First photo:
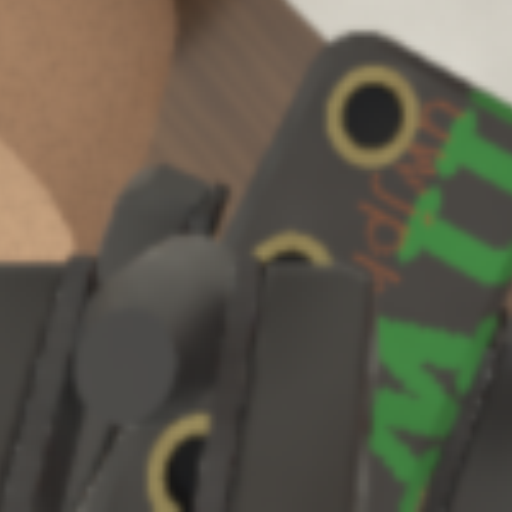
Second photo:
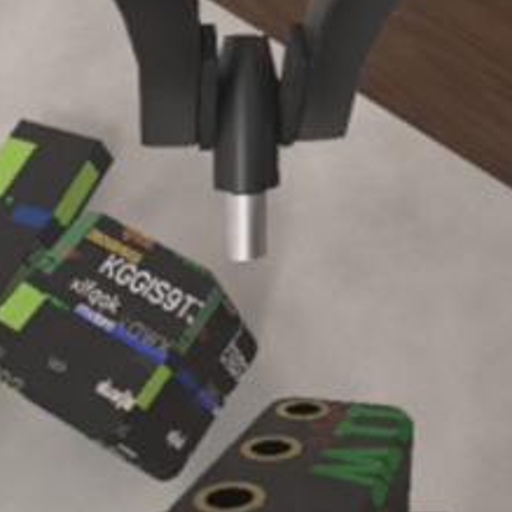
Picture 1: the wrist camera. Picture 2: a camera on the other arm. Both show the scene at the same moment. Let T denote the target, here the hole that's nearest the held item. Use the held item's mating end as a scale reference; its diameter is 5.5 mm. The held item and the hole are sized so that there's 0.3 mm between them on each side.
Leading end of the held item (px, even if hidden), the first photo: x=211, y=286
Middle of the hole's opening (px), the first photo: x=288, y=287
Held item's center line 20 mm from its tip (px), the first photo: x=164, y=329
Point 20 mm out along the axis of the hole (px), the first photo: x=280, y=296
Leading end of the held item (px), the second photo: x=246, y=260
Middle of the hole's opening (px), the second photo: x=271, y=448
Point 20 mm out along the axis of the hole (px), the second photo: x=280, y=307
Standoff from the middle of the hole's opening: 26.7 mm
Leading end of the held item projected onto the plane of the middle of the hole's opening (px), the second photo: x=233, y=448
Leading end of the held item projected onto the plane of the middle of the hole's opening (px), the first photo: x=232, y=274
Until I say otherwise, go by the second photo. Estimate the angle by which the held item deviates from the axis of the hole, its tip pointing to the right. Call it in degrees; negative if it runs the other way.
4
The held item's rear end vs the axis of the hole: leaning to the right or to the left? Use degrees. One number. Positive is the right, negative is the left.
-4
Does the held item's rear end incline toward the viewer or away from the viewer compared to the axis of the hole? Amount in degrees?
6° toward
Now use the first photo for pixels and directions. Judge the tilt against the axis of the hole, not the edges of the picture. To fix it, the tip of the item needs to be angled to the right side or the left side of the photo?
It needs to be angled to the left side.
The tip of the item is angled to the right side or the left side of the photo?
It is angled to the right side.
